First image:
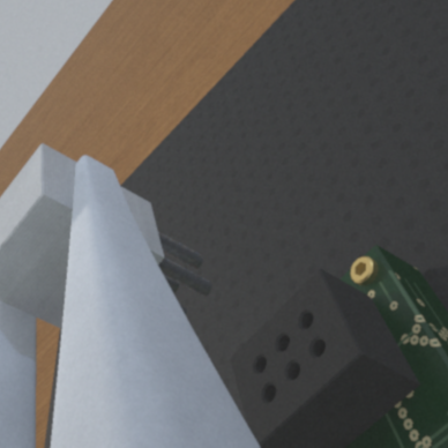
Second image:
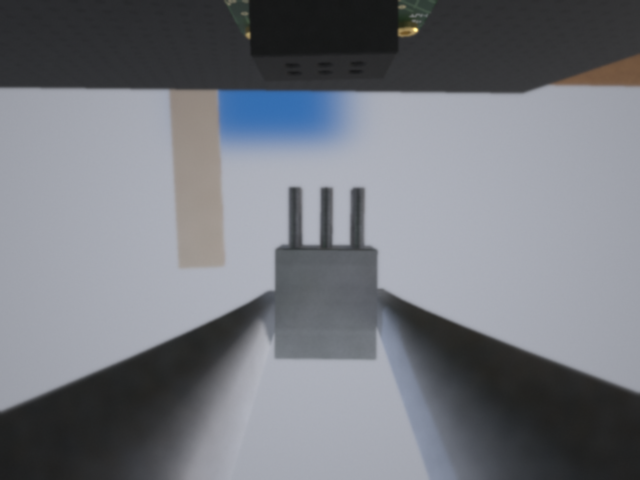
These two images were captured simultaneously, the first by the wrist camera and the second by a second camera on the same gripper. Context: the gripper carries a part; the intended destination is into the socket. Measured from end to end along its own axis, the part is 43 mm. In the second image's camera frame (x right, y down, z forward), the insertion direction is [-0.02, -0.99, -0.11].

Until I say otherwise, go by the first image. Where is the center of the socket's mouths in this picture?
[287, 356]

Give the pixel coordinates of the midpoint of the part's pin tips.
[178, 299]

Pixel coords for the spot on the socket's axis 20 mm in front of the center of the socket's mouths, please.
[216, 319]

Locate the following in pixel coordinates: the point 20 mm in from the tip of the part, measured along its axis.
[101, 261]

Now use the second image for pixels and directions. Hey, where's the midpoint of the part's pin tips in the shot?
[326, 188]

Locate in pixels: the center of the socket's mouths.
[324, 69]

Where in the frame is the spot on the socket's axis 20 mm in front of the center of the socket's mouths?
[325, 149]

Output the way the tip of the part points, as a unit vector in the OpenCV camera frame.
[0.01, -1.00, -0.05]

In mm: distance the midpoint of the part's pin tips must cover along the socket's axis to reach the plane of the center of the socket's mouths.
30.0 mm

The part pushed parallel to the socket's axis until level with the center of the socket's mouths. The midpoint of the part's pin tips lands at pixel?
[324, 69]

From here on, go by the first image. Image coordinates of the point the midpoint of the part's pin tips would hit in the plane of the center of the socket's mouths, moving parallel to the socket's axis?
[287, 355]

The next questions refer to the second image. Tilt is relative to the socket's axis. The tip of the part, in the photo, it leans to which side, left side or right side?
right

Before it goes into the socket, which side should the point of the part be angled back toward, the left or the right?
It should be angled back toward the left.

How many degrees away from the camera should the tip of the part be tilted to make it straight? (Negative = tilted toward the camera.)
-3°

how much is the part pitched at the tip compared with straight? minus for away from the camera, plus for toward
-3°

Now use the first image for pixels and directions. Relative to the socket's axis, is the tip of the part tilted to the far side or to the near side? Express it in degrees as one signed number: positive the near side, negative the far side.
-4

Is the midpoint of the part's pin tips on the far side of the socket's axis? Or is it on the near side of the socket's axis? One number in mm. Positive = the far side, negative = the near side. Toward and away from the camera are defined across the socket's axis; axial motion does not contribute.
0.1
